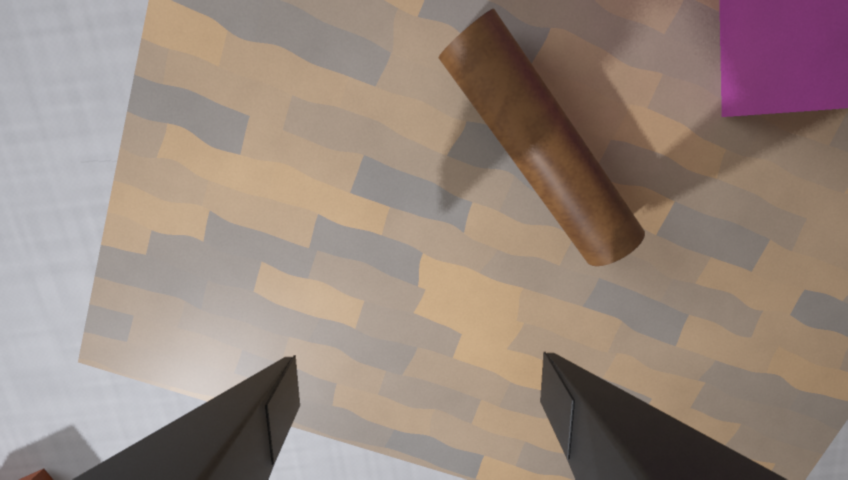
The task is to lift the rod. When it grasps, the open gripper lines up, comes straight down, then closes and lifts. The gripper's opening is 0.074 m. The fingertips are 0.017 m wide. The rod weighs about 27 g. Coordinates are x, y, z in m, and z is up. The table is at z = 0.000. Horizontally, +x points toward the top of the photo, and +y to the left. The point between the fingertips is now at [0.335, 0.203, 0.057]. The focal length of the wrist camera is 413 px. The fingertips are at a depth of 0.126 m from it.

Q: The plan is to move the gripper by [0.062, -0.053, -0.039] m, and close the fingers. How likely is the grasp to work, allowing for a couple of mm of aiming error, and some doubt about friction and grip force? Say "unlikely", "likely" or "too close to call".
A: unlikely

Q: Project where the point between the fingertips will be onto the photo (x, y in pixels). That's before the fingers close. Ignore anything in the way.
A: [565, 165]

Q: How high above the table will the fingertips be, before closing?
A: 0.018 m
